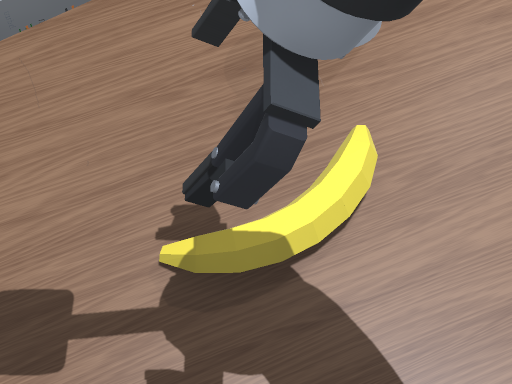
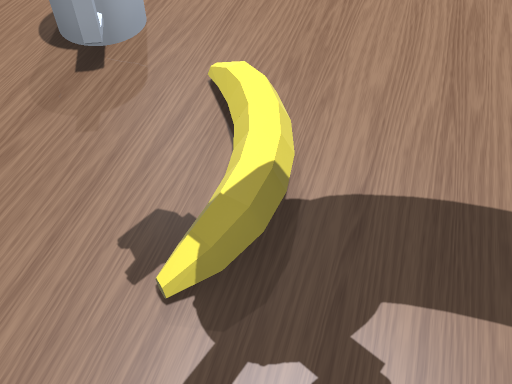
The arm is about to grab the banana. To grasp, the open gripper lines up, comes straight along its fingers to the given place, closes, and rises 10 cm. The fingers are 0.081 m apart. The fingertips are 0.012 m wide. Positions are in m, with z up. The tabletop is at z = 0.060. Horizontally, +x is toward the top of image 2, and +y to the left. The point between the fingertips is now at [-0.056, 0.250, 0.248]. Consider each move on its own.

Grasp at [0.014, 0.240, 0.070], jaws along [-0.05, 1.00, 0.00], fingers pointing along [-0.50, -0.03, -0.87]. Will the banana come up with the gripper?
Yes.

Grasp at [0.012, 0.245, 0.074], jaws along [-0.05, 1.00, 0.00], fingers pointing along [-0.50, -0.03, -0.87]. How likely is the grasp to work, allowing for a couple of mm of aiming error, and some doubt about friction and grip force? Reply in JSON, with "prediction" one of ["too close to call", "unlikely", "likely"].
{"prediction": "likely"}

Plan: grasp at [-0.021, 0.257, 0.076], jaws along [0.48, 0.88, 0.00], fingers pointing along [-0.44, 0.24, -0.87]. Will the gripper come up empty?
No.
